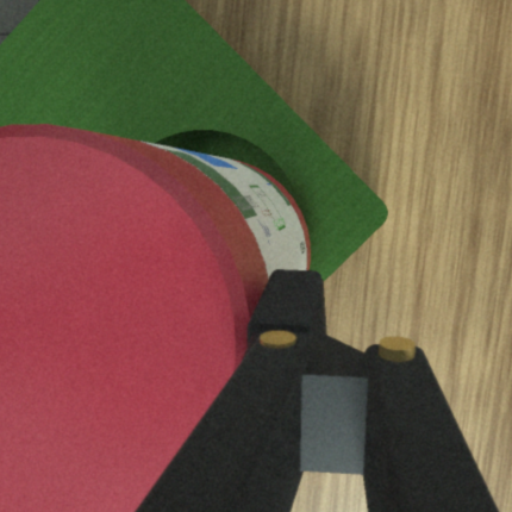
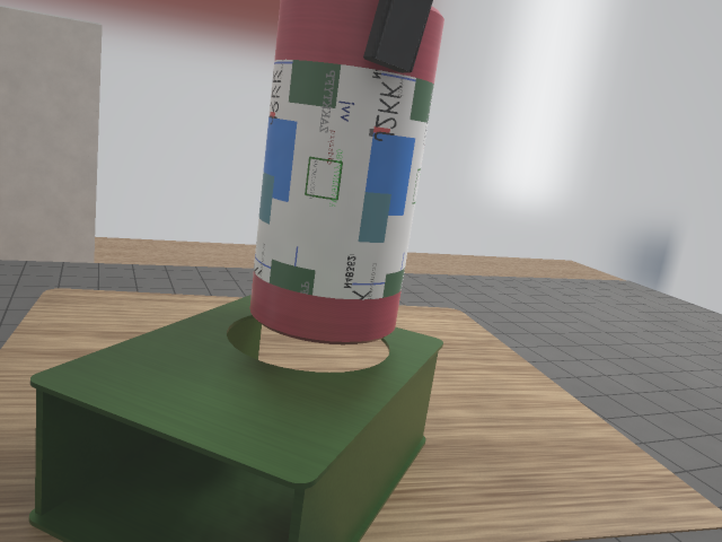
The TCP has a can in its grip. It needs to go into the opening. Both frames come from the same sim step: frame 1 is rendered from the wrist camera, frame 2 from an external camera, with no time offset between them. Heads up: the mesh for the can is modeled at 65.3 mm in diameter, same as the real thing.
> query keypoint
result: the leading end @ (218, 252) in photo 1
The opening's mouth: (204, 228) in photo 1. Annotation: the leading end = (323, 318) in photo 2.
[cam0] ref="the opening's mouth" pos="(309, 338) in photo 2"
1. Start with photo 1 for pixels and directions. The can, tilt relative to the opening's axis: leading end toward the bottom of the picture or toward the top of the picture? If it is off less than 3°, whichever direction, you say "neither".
neither
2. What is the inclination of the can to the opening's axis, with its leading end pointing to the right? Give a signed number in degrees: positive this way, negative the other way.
0
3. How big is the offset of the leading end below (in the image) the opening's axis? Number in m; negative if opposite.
+0.008
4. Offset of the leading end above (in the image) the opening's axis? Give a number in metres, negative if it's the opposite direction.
-0.008
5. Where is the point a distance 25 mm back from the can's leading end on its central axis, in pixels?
(201, 260)
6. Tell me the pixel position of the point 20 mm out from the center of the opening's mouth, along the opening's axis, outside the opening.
(190, 233)
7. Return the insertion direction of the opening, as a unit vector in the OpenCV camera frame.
[0.05, -0.10, 0.99]
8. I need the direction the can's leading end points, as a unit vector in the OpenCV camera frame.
[0.05, -0.10, 0.99]
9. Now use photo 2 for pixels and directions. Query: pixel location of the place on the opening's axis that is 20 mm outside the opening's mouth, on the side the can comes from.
(314, 294)
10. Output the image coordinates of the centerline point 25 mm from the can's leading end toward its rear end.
(330, 265)
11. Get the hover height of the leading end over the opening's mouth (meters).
0.007
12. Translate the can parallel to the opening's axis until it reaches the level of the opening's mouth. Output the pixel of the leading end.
(321, 332)
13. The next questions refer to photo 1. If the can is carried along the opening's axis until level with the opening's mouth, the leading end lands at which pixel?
(222, 250)
